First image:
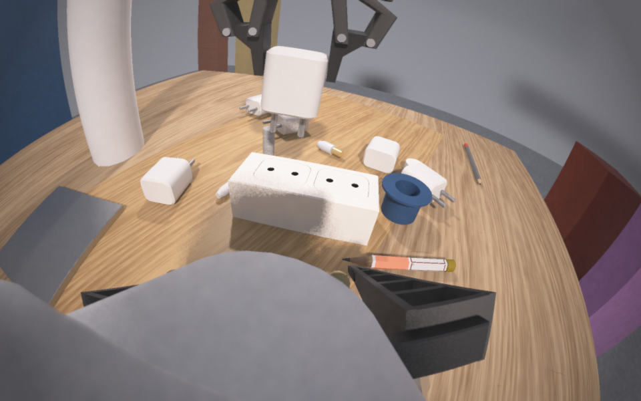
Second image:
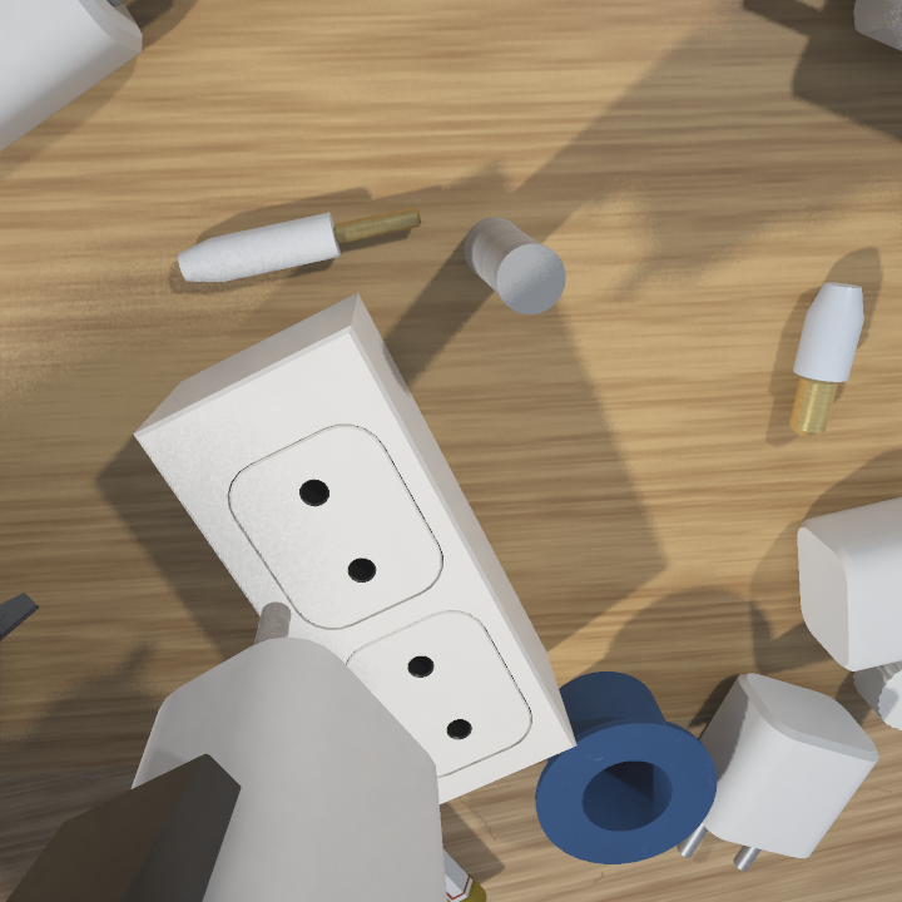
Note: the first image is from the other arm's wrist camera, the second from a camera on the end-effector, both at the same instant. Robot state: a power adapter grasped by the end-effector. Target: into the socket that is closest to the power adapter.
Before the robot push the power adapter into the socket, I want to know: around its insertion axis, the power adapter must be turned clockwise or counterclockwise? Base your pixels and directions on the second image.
Clockwise

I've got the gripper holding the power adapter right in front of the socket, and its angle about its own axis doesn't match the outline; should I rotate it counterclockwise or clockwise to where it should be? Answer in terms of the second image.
Rotate it 7° clockwise.

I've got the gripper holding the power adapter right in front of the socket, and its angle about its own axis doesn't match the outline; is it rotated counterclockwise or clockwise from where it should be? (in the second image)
It's rotated 7° counterclockwise from where it should be.

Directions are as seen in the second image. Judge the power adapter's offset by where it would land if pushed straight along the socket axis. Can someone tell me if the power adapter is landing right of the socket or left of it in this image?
It's landing left of it.

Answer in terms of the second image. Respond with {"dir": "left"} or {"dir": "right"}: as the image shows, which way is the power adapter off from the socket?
{"dir": "left"}

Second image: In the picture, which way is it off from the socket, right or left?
left

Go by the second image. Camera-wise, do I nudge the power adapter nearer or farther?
nearer

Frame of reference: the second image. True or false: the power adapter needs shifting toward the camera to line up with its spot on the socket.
True

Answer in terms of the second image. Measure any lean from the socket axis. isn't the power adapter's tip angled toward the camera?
yes

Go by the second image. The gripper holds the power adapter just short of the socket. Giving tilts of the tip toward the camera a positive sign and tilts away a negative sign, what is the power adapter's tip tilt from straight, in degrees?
+5°
